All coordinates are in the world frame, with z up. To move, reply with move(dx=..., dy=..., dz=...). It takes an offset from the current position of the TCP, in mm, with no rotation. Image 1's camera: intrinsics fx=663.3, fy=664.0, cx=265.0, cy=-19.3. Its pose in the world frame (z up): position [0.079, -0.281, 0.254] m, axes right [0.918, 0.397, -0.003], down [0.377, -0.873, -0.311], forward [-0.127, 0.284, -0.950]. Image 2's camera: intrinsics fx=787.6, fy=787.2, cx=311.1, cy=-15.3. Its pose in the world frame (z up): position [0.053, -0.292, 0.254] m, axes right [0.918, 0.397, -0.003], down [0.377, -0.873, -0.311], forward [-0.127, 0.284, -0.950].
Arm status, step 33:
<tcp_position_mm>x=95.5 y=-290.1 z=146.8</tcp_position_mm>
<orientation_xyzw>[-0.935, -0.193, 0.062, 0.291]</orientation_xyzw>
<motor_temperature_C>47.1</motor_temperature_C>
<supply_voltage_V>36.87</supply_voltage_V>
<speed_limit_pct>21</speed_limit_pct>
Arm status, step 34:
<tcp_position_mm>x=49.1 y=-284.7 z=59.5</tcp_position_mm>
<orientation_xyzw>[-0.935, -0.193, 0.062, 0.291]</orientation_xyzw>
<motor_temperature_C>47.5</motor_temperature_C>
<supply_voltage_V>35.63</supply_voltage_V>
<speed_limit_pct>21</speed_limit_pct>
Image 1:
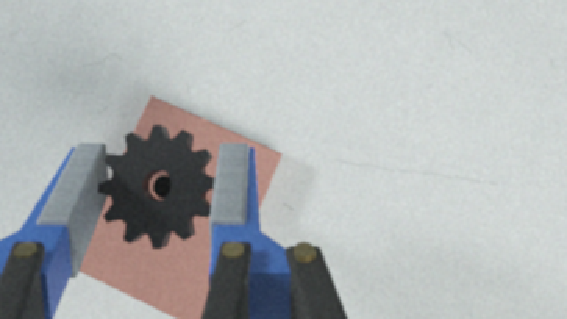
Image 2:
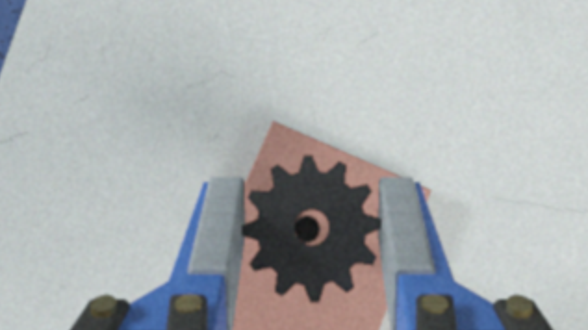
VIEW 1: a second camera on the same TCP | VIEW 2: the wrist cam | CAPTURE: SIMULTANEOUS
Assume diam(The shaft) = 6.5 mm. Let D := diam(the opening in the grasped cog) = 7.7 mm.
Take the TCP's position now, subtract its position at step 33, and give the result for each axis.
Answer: x=-46.4 y=5.4 z=-87.3
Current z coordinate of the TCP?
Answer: 59.5
